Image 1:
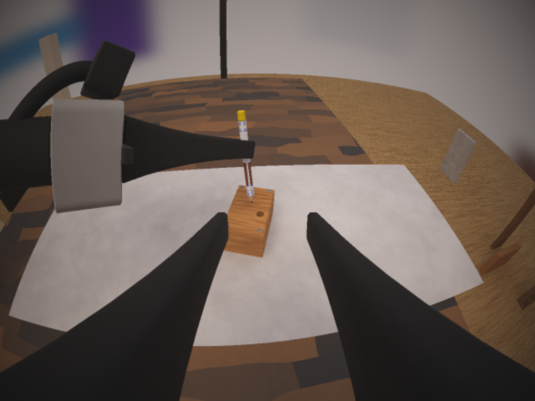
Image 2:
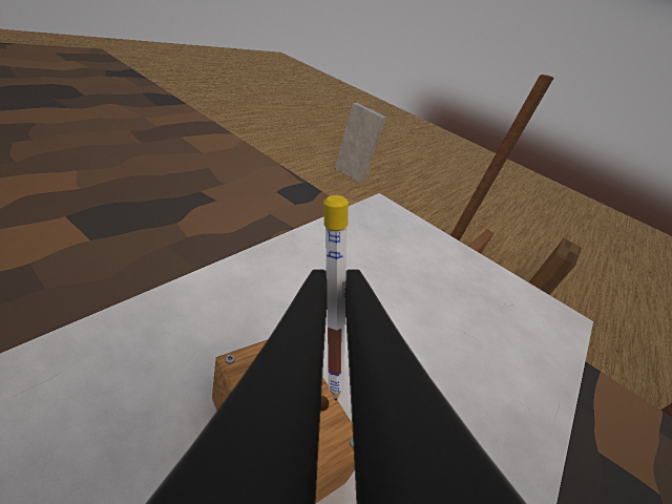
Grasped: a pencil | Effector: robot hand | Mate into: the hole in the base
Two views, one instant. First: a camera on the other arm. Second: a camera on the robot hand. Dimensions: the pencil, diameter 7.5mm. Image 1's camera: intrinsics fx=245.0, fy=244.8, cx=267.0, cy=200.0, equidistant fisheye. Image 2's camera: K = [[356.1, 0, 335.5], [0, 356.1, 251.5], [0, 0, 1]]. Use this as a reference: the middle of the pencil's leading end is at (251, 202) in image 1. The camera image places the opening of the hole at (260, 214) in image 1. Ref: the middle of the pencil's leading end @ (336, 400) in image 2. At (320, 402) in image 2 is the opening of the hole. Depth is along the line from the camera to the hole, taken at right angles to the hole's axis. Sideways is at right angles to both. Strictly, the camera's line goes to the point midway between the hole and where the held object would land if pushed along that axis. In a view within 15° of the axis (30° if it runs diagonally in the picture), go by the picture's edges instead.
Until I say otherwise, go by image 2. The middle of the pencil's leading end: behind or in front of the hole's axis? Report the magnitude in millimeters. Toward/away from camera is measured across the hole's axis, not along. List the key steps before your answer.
Image 2: leading end at (336, 400), hole at (320, 402)
Image 1: leading end at (251, 202), hole at (260, 214)
Let g be the gap along the axis, d the offset away from image 2's camera, and s the offset to the right in image 2
s ≈ 5.8 mm
In image 2 it looks 3.8 mm out along the axis: 0.53 g + 0.85 d - 0.02 s = 3.8
In image 1 it looks -9.4 mm across the axis (right is positive): 0.91 d + 0.41 s = -9.4
Solving: g = 28.1 mm, d = -12.9 mm
Answer: 12.9 mm in front
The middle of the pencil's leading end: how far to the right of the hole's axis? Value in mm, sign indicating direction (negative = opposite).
5.8
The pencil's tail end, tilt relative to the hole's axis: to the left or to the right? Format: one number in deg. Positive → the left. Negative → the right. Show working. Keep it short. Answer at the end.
Leading end at (336, 400)
50 mm back along its center line: (336, 313)
If it were straight, that would be at (371, 326)
The difference has a component of 38.0 px to the left
At about 2.8 px/mm, that's 38.0 / 2.8 = 13.6 mm
Its tail end leans asin(13.6 / 50) = 16° that way, so its leading end points to the right
Answer: 16
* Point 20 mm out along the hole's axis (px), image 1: (260, 201)
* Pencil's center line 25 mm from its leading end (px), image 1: (248, 180)
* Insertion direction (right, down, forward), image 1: [-0.04, 0.73, 0.68]
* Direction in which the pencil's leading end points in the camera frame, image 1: [0.08, 0.87, 0.48]
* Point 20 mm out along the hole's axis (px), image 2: (330, 381)
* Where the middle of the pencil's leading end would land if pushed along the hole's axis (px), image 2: (321, 430)
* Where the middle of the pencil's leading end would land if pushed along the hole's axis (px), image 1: (251, 220)
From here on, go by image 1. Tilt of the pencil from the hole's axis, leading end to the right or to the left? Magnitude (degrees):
6° right
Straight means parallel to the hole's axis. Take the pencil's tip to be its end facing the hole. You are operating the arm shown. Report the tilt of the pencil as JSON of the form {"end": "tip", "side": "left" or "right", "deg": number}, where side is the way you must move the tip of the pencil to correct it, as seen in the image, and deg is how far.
{"end": "tip", "side": "left", "deg": 6}
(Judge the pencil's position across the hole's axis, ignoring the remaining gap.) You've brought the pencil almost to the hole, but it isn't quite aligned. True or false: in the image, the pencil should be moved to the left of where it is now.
False
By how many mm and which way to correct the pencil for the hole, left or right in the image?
9.6 mm right
